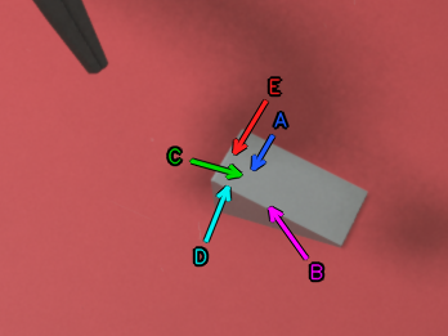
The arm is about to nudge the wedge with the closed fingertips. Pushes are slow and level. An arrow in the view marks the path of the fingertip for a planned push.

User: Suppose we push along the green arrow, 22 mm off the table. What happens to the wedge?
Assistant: It slides along with almost no turn.
